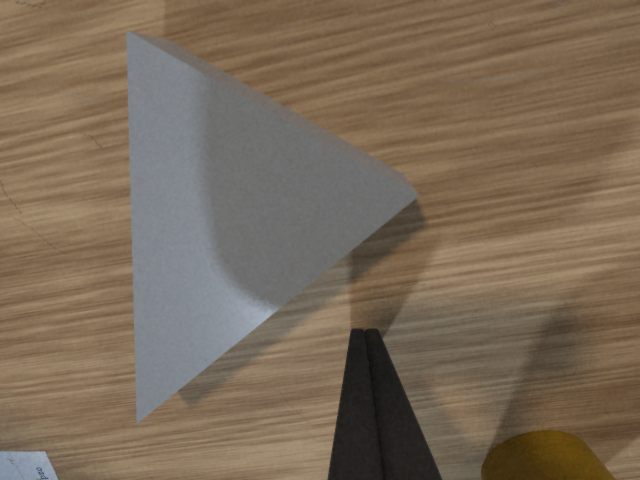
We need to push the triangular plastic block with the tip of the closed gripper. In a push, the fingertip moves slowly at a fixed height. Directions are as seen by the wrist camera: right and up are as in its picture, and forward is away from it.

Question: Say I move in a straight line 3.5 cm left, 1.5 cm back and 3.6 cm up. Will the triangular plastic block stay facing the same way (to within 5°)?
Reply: Yes.

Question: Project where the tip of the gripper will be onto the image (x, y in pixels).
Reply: (254, 240)
